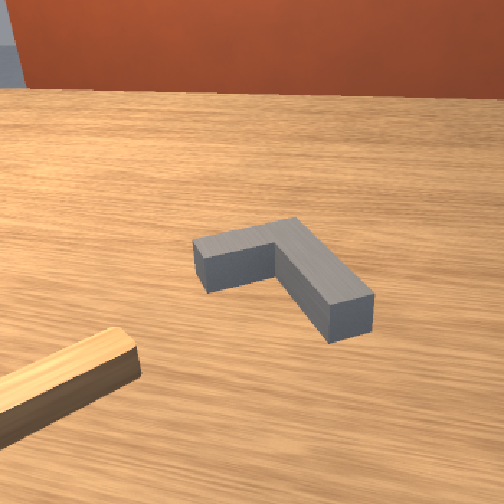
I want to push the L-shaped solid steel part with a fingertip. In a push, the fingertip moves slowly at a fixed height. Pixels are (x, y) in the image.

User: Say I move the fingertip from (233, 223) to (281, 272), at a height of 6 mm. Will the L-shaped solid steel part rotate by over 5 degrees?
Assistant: No
